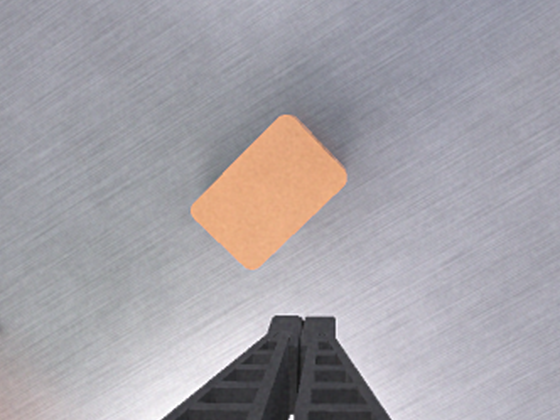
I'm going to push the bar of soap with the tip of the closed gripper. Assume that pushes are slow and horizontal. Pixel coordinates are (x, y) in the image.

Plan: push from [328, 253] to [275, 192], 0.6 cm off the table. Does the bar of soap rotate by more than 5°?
No
